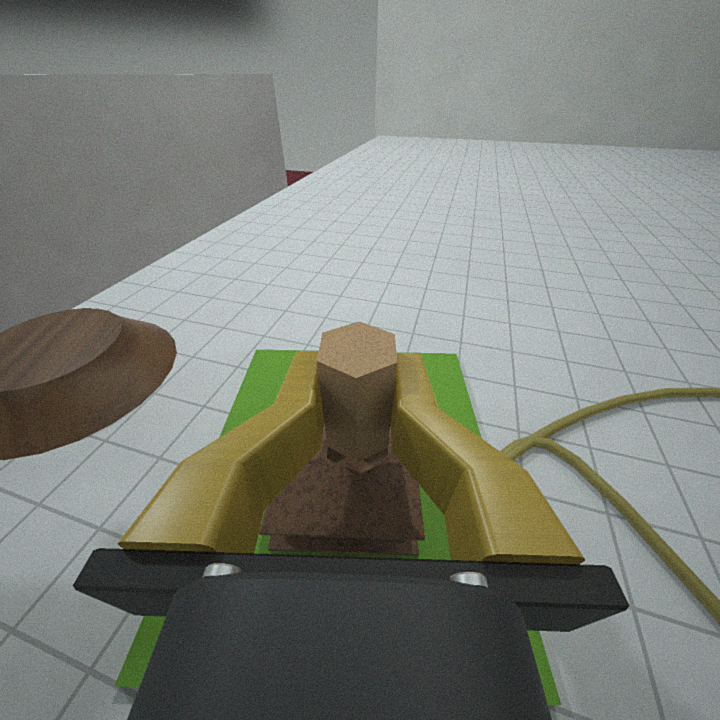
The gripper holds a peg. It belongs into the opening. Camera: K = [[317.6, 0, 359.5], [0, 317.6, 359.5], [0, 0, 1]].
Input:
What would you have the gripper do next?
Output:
It's lined up and straight, so push it straight in.
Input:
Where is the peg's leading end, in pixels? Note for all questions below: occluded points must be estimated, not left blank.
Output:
(358, 431)
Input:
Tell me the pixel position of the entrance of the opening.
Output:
(358, 443)
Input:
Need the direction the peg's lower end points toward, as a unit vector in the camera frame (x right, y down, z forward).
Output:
[0.00, 0.74, 0.67]
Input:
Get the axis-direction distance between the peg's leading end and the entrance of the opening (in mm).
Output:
7.0
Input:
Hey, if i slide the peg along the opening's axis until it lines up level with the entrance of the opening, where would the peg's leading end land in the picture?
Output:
(358, 443)
